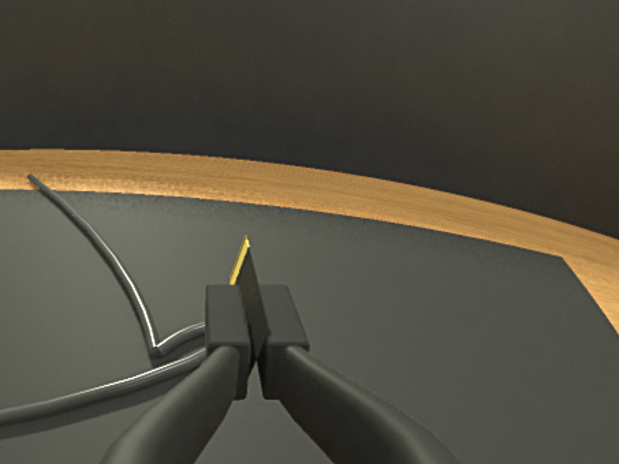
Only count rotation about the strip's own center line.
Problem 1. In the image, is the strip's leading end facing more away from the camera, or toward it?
away
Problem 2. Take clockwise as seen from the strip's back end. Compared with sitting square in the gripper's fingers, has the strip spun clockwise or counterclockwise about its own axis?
clockwise
